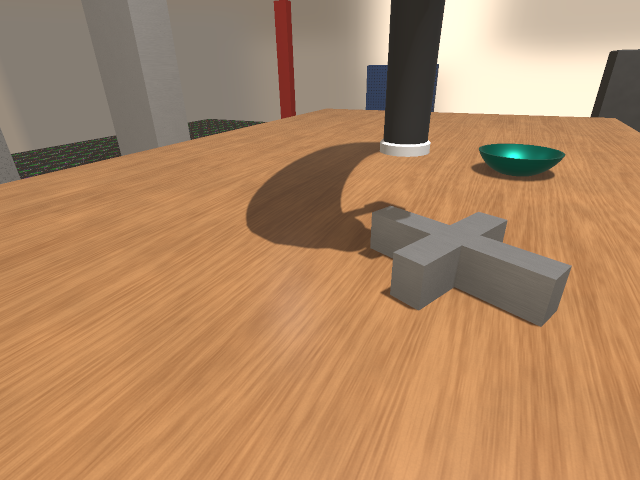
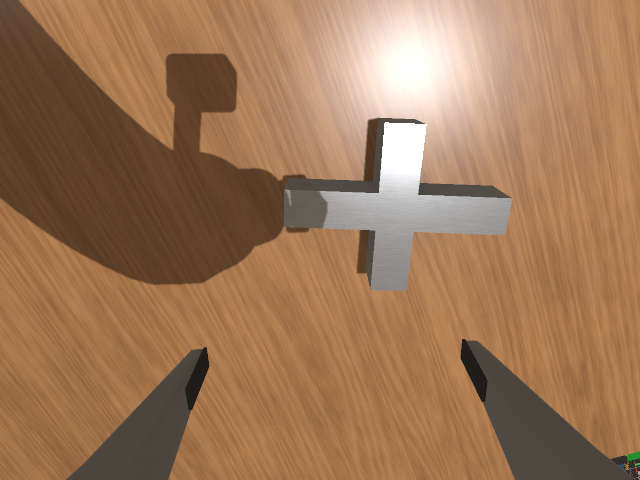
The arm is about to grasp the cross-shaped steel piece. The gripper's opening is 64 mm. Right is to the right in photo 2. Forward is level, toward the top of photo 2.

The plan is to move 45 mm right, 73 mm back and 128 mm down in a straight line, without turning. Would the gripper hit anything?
No.
